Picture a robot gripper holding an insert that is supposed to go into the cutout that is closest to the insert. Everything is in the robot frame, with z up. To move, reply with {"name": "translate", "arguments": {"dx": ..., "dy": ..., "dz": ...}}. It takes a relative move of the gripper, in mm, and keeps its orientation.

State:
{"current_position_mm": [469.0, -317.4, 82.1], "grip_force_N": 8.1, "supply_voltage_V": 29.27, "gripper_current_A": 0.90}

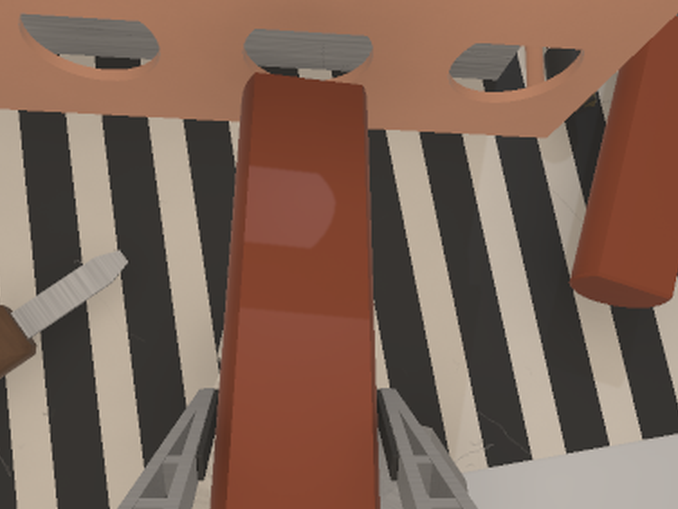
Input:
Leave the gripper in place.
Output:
{"name": "translate", "arguments": {"dx": 0.0, "dy": 0.0, "dz": 0.0}}
